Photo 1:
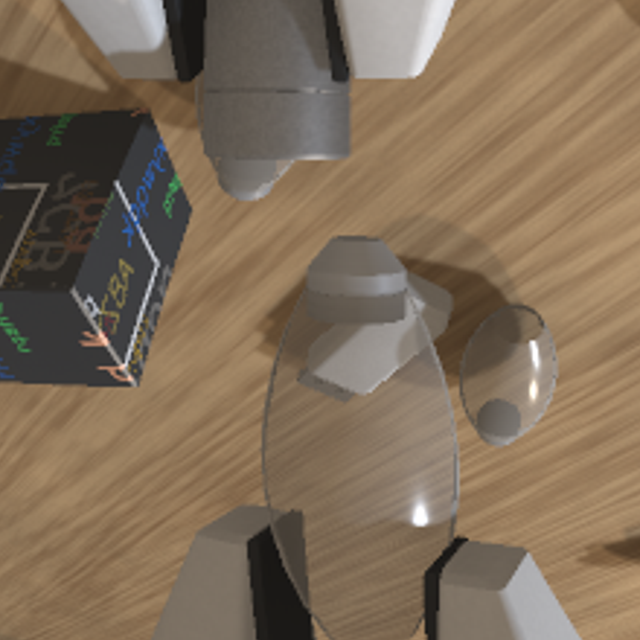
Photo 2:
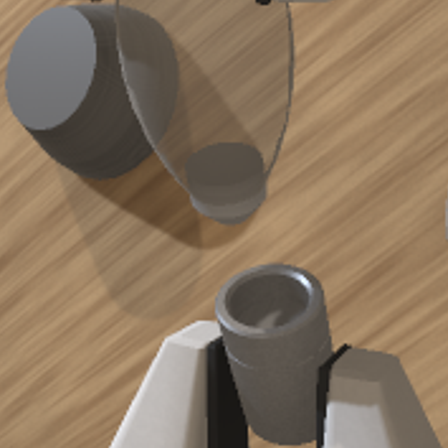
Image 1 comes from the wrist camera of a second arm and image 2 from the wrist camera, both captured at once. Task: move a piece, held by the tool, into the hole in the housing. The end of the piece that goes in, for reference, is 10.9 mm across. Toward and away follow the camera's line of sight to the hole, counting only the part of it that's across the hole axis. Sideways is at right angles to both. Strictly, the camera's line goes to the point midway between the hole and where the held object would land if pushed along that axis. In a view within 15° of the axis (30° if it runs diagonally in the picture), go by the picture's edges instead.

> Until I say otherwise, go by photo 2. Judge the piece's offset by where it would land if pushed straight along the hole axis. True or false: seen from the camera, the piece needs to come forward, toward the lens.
True
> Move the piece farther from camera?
No
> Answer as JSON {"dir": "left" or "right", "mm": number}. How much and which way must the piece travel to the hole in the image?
{"dir": "right", "mm": 2.6}
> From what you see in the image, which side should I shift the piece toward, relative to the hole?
The right
